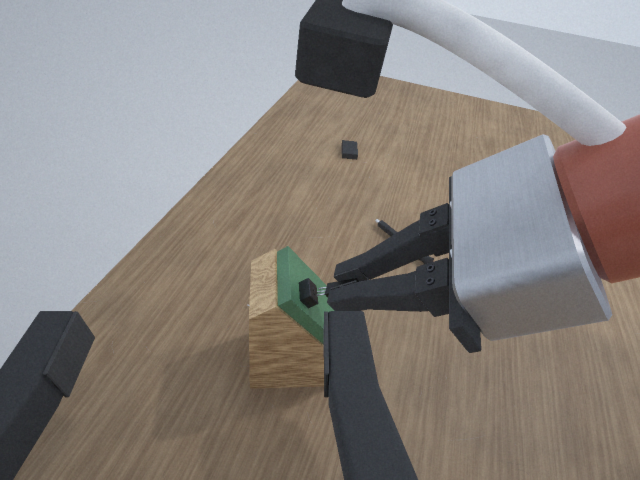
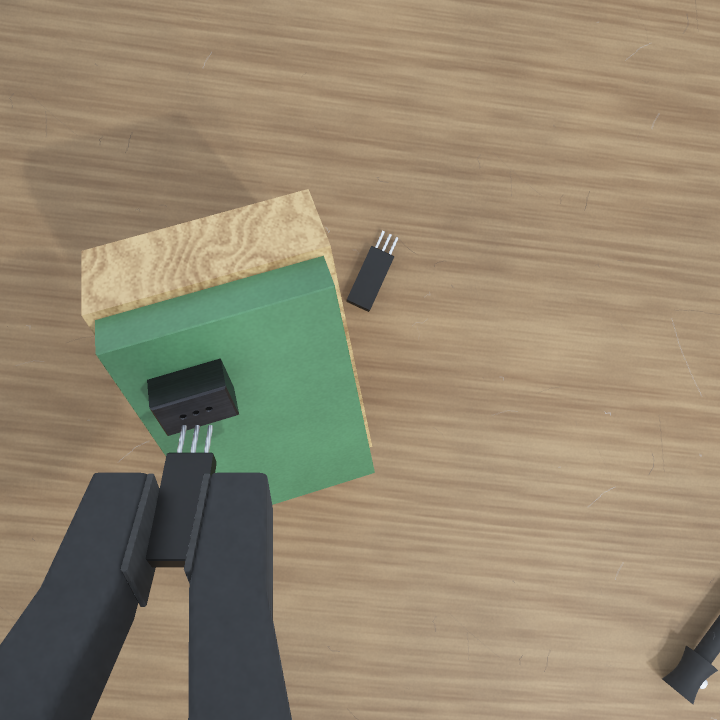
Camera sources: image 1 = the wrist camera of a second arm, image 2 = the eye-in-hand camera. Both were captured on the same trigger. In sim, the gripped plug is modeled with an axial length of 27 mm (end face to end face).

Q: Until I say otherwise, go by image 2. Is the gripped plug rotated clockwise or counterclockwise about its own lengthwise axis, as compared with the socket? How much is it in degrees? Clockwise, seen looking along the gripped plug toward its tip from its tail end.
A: clockwise, 7°
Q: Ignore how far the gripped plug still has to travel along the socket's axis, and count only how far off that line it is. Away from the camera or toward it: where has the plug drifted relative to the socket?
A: Away from it
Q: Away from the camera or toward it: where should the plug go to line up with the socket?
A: Toward it
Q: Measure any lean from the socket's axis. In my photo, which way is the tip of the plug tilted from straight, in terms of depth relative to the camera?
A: Toward the camera
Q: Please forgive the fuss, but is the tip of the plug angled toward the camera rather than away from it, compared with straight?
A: Yes
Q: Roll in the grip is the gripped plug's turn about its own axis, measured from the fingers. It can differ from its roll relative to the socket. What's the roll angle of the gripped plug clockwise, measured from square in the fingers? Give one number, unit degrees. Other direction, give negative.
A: 0
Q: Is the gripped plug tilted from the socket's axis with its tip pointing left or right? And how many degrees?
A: right, 15°
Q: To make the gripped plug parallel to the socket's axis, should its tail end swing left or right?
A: right
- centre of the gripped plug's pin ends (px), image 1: (317, 291)
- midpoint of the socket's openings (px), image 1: (313, 290)
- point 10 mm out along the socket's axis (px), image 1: (327, 284)
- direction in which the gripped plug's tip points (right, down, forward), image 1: [-0.86, 0.20, 0.47]
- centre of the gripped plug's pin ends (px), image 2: (197, 426)
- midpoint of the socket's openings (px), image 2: (196, 413)
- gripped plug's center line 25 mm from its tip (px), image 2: (175, 552)
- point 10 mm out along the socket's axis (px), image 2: (202, 455)
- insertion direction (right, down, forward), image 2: [-0.27, -0.73, 0.63]
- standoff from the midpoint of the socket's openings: 1.6 mm
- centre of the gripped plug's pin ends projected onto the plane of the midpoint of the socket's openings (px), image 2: (196, 420)
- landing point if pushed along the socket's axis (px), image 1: (315, 293)
